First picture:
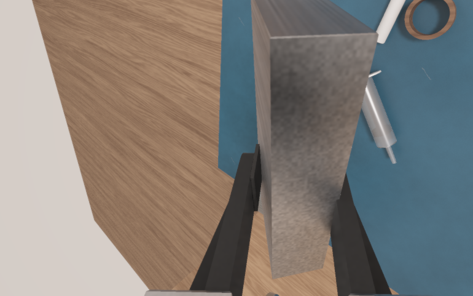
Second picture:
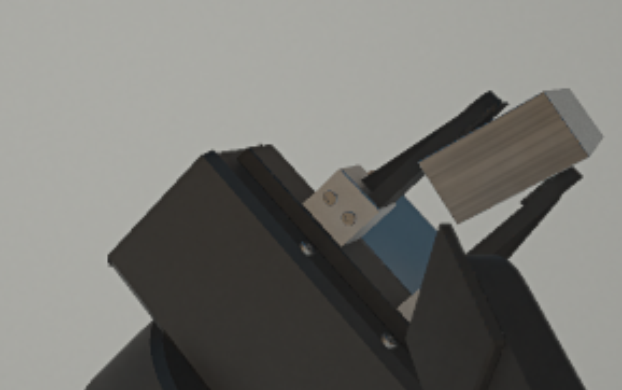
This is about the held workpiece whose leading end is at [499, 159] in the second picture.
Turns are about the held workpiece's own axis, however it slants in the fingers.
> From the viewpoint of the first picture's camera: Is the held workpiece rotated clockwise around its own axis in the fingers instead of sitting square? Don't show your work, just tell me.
No

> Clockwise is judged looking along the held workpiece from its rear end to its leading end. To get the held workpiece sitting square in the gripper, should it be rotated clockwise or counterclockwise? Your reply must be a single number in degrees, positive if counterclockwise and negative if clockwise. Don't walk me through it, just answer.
-12.8

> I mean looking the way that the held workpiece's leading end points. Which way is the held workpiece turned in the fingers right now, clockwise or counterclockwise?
Counterclockwise

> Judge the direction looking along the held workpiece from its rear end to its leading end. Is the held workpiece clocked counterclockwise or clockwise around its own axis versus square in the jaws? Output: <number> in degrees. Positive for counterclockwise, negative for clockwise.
12.8
